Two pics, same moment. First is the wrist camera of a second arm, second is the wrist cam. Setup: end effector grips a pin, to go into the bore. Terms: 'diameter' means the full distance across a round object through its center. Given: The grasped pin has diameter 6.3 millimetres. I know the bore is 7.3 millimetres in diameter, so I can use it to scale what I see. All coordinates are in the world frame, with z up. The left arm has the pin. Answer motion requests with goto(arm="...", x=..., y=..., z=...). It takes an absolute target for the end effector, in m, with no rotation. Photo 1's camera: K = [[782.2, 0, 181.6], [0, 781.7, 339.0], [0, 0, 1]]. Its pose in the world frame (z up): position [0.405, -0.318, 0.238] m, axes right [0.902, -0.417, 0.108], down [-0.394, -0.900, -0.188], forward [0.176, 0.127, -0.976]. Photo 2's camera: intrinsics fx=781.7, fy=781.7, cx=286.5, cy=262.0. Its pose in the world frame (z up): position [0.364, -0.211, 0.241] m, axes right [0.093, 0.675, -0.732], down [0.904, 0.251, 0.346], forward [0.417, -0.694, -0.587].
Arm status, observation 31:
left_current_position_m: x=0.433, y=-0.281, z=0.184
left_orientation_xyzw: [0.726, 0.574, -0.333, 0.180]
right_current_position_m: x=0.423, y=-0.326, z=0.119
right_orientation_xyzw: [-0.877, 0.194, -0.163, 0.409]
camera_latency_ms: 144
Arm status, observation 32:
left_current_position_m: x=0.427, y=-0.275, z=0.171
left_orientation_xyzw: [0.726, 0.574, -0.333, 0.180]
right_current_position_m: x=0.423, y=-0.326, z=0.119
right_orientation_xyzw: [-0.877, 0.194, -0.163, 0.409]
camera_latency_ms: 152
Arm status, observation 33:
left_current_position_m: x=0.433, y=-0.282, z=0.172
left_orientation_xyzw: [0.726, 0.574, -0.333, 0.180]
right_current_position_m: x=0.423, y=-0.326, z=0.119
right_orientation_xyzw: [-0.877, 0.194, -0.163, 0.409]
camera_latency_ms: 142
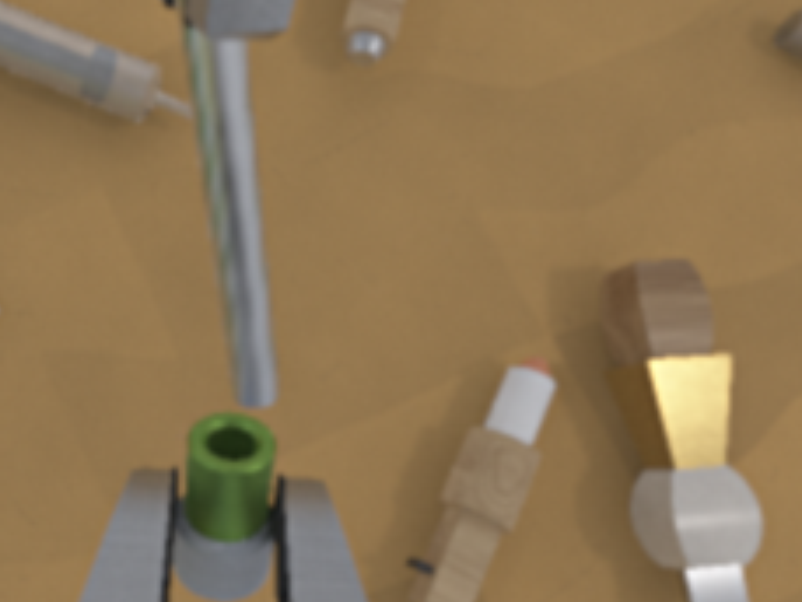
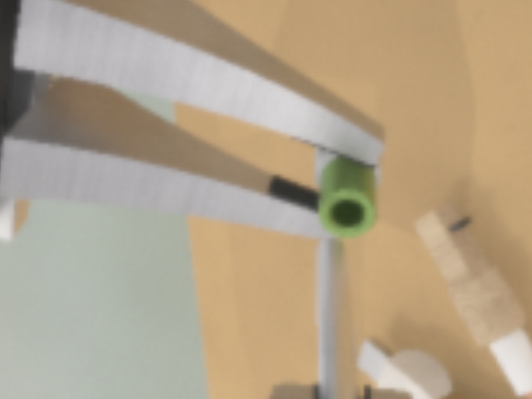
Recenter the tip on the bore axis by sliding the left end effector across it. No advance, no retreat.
goto(arm="left", x=0.432, y=-0.279, z=0.170)
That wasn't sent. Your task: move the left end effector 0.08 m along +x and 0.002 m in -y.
goto(arm="left", x=0.513, y=-0.284, z=0.172)
